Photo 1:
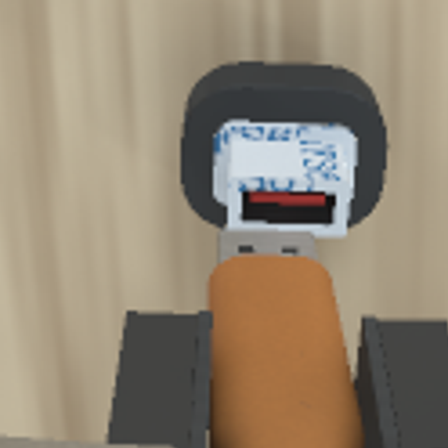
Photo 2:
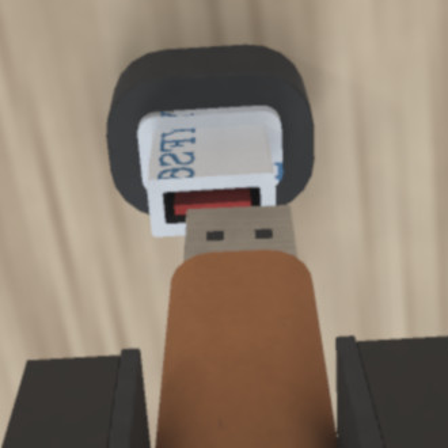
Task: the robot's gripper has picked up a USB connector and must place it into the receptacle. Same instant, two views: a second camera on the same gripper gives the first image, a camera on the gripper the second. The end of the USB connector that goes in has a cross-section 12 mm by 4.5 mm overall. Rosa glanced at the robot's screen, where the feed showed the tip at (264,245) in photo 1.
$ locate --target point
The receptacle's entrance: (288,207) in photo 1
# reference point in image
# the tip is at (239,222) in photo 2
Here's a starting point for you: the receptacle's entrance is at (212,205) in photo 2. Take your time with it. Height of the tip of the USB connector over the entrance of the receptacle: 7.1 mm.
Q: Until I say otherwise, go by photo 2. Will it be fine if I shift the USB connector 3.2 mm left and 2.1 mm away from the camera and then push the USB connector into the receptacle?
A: Yes. It's already straight, so go ahead.
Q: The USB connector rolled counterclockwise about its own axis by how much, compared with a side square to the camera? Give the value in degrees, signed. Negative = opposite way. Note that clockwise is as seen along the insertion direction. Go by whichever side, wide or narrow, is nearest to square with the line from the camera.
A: +1
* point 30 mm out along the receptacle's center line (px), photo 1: (299,324)
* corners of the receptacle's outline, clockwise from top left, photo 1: (242,189), (336,192), (333,225), (240,222)
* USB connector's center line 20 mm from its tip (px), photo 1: (273,326)
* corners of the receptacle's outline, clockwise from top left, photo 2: (162,192), (260,186), (262,218), (165,224)
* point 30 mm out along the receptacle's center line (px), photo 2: (217,387)
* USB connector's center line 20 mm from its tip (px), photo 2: (243,344)
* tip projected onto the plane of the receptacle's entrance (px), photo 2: (237,189)
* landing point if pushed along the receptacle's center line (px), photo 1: (263,220)
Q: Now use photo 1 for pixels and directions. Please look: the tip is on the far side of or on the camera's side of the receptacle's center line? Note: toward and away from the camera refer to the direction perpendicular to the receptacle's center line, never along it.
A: far side
